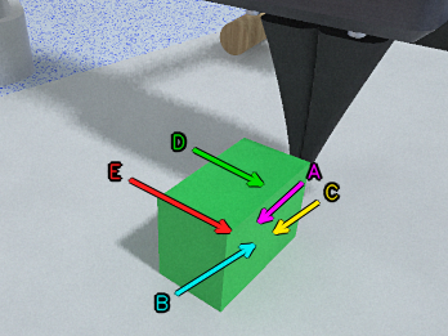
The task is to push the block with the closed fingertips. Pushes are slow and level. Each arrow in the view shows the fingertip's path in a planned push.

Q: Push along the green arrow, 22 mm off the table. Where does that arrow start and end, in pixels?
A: From (194, 150) to (260, 183)

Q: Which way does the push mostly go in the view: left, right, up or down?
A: right

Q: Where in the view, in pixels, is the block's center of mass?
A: (233, 219)

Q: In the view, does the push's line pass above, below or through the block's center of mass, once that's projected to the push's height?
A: Above it

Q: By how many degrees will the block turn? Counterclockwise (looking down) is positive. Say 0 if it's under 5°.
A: -32
